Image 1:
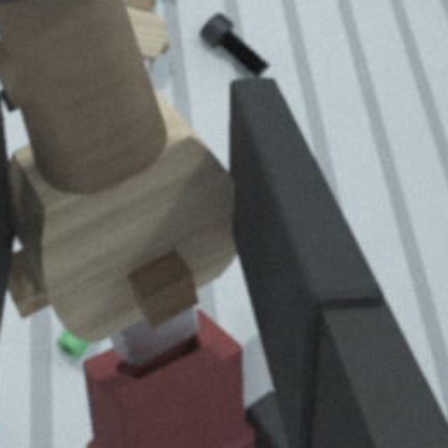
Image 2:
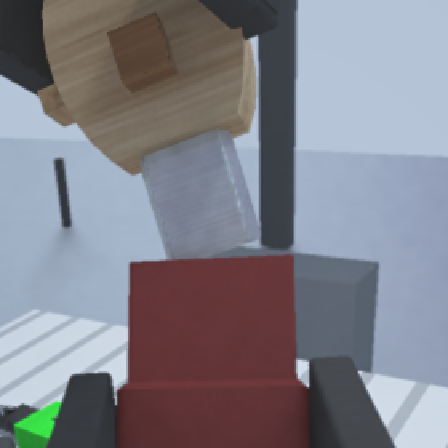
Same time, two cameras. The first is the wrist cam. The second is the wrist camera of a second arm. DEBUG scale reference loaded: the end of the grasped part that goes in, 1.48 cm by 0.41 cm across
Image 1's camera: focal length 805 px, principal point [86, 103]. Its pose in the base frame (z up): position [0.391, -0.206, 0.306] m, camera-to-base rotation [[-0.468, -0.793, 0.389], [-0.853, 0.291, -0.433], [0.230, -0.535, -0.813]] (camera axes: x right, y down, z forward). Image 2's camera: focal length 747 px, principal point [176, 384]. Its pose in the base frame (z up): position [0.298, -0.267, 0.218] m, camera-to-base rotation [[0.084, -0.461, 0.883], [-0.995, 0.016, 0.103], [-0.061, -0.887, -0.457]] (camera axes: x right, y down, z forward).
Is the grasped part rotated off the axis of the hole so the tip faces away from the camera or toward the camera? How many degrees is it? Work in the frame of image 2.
Away, 11°
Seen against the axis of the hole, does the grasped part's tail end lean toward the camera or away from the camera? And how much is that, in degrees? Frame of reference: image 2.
Toward, 11°
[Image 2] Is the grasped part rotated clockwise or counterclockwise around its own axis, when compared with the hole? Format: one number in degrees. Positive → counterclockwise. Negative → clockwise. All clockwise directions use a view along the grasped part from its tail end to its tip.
-7
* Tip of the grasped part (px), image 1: [161, 340]
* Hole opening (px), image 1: [162, 355]
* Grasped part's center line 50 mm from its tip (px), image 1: [92, 120]
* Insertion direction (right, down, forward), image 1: [0.10, 0.91, 0.41]
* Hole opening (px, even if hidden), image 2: [213, 272]
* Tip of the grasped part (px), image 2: [213, 252]
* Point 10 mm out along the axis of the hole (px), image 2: [213, 209]
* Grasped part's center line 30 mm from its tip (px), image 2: [156, 59]
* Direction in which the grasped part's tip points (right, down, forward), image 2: [0.29, 0.96, 0.00]
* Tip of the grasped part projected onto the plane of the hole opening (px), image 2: [213, 272]
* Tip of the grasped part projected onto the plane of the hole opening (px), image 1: [162, 355]
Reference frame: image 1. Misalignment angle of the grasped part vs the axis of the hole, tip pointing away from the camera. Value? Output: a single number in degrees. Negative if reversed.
18
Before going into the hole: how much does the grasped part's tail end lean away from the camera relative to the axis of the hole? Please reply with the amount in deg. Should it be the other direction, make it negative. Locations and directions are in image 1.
-18
